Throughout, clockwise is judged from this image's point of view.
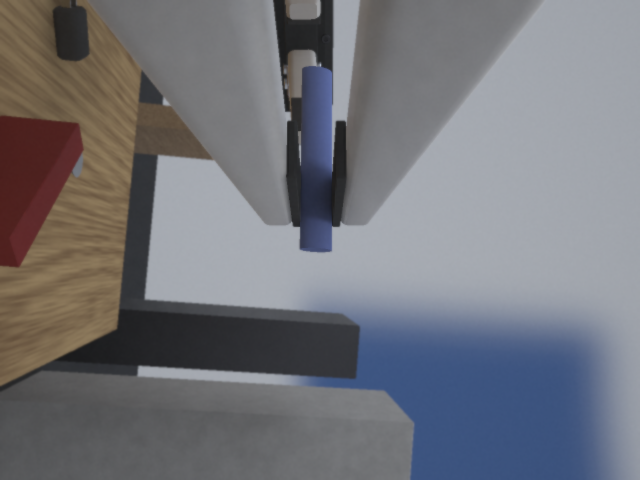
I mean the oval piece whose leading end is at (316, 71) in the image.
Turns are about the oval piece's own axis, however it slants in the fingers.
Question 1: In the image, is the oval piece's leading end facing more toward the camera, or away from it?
away
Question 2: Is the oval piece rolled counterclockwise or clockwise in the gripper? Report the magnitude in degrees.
17 degrees clockwise
